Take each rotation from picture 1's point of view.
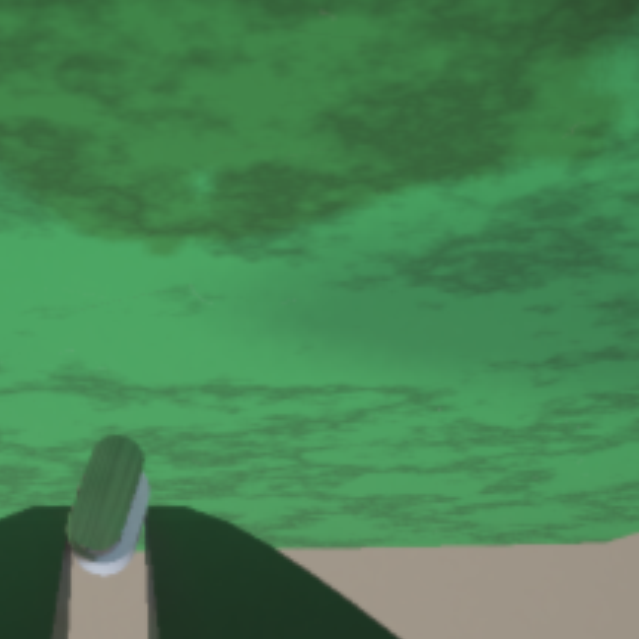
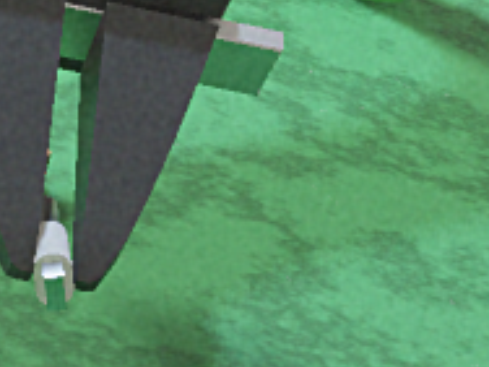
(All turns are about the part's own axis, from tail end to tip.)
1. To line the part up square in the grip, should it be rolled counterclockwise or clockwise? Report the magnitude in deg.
Counterclockwise, 18°
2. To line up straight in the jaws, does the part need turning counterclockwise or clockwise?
Counterclockwise
